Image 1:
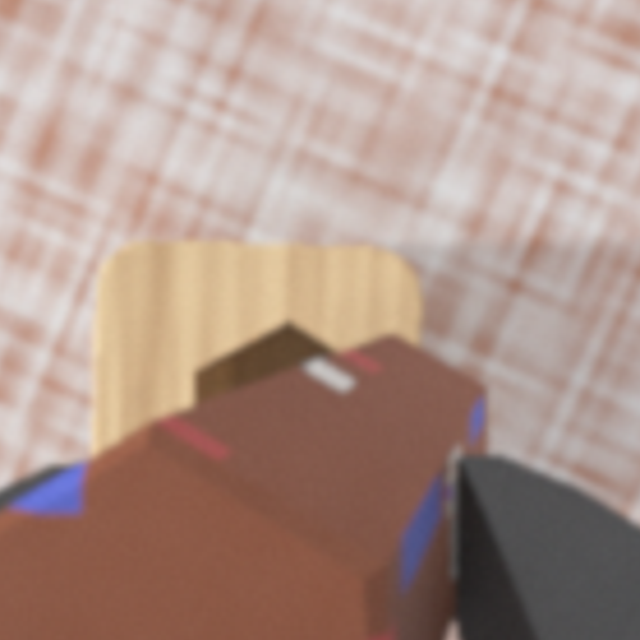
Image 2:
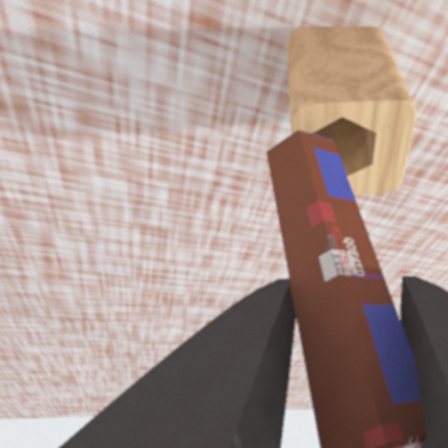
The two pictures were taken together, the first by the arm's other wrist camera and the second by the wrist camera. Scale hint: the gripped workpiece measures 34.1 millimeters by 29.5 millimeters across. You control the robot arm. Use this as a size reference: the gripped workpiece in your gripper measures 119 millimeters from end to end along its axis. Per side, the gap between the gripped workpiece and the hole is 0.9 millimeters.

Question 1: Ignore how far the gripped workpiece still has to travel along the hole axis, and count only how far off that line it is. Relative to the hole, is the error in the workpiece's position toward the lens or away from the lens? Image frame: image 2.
Toward the lens

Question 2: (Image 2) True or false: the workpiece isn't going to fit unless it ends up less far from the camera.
False

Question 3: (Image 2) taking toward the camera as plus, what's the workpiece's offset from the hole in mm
+1.6 mm

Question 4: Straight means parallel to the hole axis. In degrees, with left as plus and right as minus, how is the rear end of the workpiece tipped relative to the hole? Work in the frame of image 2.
-7.0°

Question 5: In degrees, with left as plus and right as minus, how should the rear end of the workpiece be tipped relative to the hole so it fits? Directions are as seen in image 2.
+7.0°

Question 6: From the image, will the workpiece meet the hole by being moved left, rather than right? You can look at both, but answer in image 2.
No

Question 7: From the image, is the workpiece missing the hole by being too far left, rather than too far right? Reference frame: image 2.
Yes

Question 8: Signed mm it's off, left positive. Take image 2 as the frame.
18.3 mm

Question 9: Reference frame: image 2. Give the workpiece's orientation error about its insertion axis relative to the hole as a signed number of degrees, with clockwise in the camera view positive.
-3.0°

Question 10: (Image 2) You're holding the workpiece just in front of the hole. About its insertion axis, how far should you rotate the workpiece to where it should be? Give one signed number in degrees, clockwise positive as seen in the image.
+3.0°
